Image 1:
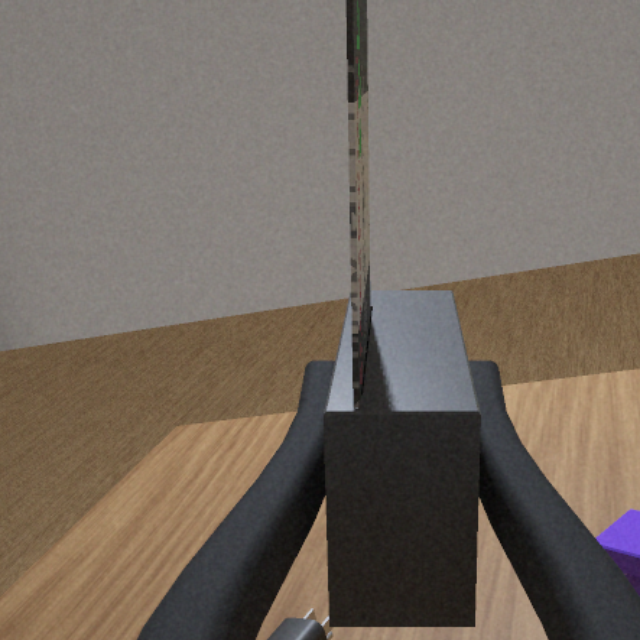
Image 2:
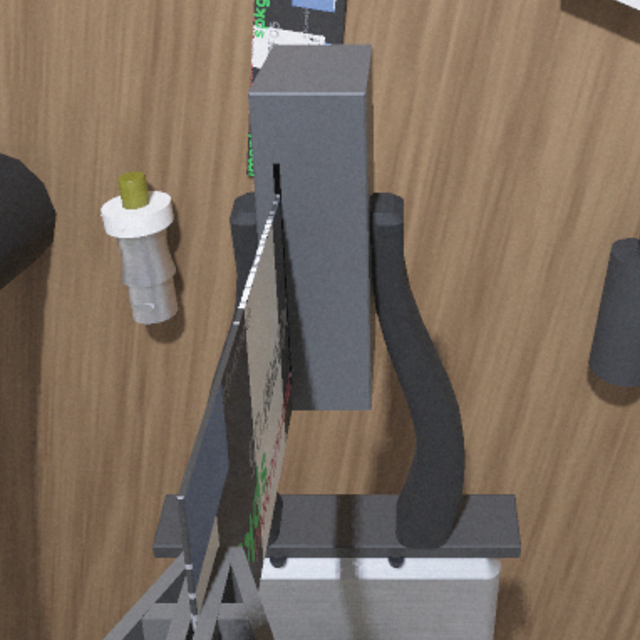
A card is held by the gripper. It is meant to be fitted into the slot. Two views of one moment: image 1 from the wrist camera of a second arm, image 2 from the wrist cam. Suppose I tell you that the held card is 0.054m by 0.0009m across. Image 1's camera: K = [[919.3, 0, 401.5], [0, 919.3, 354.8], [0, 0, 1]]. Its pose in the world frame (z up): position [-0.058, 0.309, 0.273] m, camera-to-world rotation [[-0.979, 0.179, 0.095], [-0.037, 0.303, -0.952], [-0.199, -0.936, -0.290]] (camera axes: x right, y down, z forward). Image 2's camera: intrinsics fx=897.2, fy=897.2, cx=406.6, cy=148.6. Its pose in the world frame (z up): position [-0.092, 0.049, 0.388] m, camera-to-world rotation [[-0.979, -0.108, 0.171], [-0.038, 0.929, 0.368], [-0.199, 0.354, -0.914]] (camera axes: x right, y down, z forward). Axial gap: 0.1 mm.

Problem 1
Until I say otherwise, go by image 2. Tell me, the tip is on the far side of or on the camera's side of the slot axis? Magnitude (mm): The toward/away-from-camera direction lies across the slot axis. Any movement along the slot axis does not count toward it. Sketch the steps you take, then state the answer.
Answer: Image 2: tip at (284, 307), slot at (282, 280)
Image 1: tip at (363, 354), slot at (364, 344)
Let g be the gap along the axis, d the offset away from image 2's camera, and s the offset to the right in image 2
s ≈ 1.7 mm
In image 2 it looks 5.7 mm out along the axis: 0.51 g + 0.86 d - 0.01 s = 5.7
In image 1 it looks -1.8 mm out along the axis: 0.96 g - 0.28 d - 0.09 s = -1.8
Solving: g = 0.2 mm, d = 6.5 mm
Answer: far side, 6.5 mm

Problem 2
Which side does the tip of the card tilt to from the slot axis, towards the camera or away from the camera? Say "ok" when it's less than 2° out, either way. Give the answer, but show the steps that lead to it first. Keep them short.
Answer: If it were straight, the card would be seen about 32° from end-on
It's seen about 32° from end-on
Its tail end leans 32 - 32 = 0°
Answer: ok

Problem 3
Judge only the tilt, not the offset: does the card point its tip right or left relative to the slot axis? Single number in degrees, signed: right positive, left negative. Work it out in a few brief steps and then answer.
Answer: Tip at (284, 307)
50 mm back along its center line: (246, 467)
If it were straight, that would be at (246, 467)
The difference has a component of 0.0 px left
At about 6.04 px/mm, that's 0.0 / 6.04 = 0.0 mm
Its tail end leans asin(0.0 / 50) = 0° that way
Answer: 0

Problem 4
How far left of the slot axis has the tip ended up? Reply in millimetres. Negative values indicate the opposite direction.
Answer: -1.7
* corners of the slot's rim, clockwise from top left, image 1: (365, 307), (372, 307), (362, 393), (353, 393)
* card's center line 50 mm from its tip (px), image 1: (359, 57)
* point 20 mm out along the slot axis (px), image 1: (363, 236)
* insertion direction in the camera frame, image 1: [0.00, 0.95, 0.30]
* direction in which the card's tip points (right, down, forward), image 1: [0.00, 0.95, 0.30]
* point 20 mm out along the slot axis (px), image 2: (269, 331)
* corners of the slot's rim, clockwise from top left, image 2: (272, 167), (279, 167), (292, 382), (285, 382)
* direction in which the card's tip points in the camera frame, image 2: [0.00, -0.37, 0.93]
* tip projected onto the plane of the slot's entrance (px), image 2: (284, 307)
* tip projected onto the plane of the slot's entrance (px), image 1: (363, 355)
